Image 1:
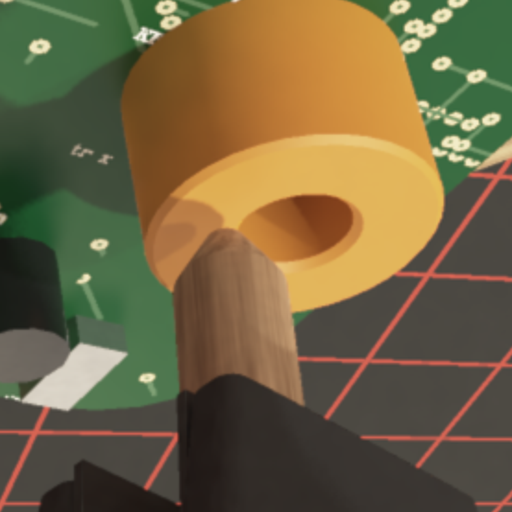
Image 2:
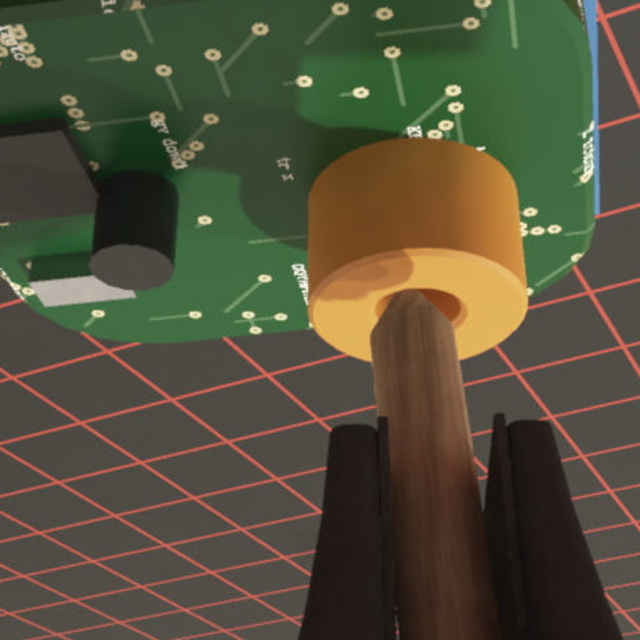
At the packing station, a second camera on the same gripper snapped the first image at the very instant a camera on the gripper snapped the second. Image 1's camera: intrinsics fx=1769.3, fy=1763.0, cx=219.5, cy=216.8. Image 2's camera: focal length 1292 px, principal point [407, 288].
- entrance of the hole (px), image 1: [296, 235]
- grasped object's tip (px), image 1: [224, 241]
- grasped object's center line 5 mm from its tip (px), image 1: [232, 310]
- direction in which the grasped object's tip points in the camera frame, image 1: [-0.07, -0.71, 0.70]
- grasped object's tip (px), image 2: [407, 298]
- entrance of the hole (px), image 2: [418, 314]
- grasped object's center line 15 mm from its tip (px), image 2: [428, 466]
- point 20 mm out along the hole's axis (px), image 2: [430, 560]
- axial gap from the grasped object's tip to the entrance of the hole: 1.7 mm
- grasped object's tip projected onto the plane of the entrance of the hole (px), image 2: [406, 279]
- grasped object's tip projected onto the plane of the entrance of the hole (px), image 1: [219, 216]

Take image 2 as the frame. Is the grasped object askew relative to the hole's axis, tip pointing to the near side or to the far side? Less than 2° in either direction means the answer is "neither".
far side

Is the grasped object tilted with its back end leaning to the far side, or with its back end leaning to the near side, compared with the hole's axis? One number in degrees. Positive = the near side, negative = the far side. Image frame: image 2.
10

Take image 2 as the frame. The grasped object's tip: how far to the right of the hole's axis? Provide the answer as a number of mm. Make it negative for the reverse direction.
-0.8

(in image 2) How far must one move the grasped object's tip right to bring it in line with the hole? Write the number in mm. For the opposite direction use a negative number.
0.8

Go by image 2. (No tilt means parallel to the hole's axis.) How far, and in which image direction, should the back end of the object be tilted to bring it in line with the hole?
4° to the left

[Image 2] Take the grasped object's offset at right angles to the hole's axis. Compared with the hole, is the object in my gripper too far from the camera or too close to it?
It's too close to the camera.

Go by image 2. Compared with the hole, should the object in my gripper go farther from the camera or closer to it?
It should go farther from the camera.
